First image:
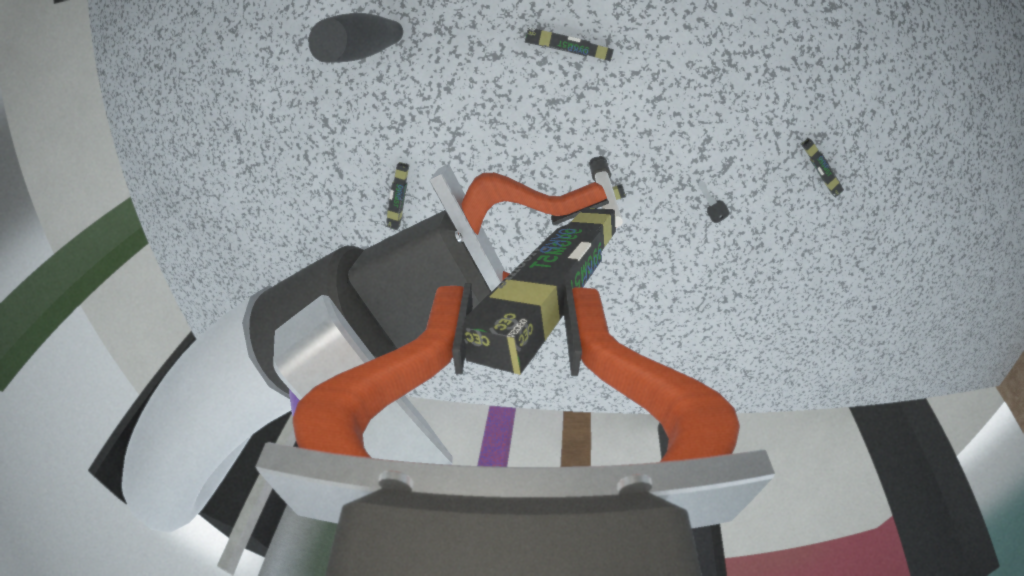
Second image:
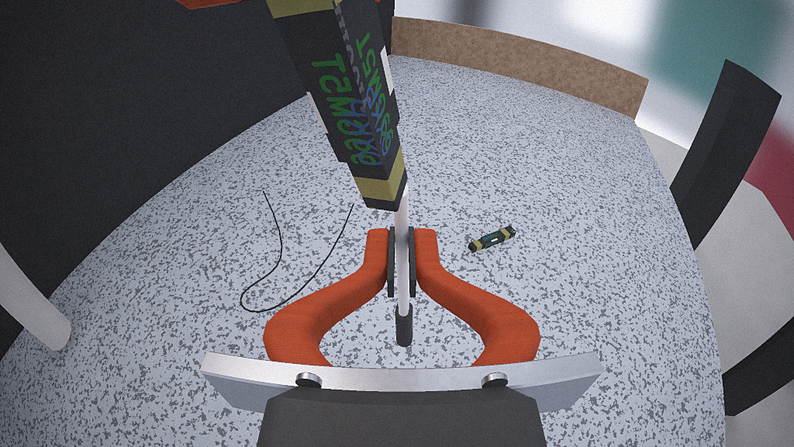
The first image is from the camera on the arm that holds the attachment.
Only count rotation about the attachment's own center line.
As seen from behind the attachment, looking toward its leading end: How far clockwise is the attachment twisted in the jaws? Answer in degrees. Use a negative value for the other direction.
-10

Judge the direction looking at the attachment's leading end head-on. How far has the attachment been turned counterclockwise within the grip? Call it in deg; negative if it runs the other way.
-10

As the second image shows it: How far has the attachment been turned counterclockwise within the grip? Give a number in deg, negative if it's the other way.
10

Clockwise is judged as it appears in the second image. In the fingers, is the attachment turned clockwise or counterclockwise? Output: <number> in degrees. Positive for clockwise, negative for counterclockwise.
-10
